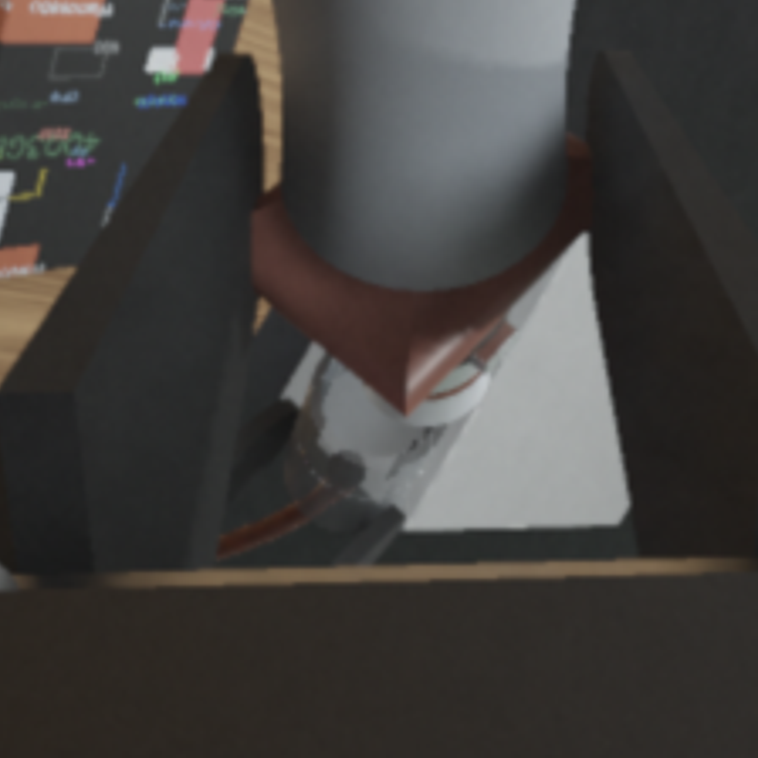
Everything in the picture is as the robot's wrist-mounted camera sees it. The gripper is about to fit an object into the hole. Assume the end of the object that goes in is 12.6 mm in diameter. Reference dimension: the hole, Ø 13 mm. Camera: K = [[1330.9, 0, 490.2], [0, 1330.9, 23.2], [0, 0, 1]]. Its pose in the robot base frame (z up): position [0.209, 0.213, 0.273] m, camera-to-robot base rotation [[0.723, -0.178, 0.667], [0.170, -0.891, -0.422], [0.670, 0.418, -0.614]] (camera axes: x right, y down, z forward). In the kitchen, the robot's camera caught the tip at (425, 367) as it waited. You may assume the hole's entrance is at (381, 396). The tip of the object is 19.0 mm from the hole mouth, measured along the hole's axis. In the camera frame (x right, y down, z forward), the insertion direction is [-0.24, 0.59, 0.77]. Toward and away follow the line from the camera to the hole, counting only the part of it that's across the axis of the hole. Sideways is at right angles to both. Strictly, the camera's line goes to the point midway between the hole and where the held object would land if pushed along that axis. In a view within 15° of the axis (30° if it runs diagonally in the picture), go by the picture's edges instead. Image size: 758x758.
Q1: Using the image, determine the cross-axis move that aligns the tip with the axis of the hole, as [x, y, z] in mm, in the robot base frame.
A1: [1.4, 2.0, -3.7]

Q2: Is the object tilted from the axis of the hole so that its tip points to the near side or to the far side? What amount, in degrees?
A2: 1 degree to the near side

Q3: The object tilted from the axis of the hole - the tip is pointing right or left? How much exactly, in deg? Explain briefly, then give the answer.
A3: Tip at (425, 367)
30 mm back along its center line: (424, 178)
If it were straight, that would be at (503, 218)
The difference has a component of 88.6 px left
At about 12.83 px/mm, that's 88.6 / 12.83 = 6.9 mm
Its rear end leans asin(6.9 / 30) = 13° that way, so its tip points right
Answer: 13 degrees right

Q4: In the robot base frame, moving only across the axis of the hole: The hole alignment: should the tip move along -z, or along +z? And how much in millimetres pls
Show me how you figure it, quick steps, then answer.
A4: Move right ≈ -2.7 mm, along [0.53, -0.22, 0.82]
Move to the far side ≈ 3.5 mm, along [0.82, 0.40, -0.42]
z: -2.7 × 0.82 + 3.5 × -0.42 = -3.7 mm
Answer: 3.7 mm -z

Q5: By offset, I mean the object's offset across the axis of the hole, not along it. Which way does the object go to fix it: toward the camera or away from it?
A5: Away from the camera, 3.5 mm.

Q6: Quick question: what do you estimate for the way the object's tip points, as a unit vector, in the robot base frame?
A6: [0.34, -0.92, -0.18]

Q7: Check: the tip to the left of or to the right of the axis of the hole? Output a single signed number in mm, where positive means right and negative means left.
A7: +2.7

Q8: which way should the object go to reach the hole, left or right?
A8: left

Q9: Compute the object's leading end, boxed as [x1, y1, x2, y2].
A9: [362, 312, 488, 426]

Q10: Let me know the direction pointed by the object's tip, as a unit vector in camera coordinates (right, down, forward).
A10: [-0.03, 0.68, 0.73]

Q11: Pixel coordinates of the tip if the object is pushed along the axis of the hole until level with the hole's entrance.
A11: (389, 436)

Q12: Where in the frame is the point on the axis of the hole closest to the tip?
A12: (415, 324)
